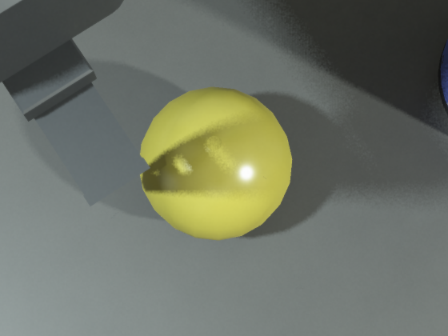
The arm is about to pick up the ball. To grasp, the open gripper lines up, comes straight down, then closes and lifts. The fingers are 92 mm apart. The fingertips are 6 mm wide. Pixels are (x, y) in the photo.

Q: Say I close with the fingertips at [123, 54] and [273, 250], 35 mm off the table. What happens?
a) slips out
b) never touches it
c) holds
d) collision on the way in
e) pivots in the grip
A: c
